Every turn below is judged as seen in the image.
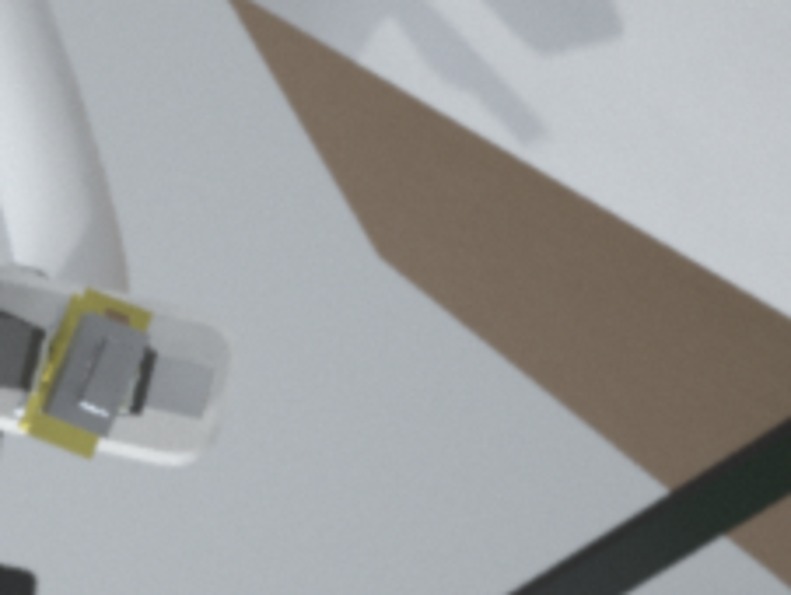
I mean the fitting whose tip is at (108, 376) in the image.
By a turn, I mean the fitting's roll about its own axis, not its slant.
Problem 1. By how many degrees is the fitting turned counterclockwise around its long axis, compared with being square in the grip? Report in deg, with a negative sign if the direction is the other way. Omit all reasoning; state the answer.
-9.3
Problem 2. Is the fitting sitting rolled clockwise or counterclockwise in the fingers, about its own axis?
Clockwise
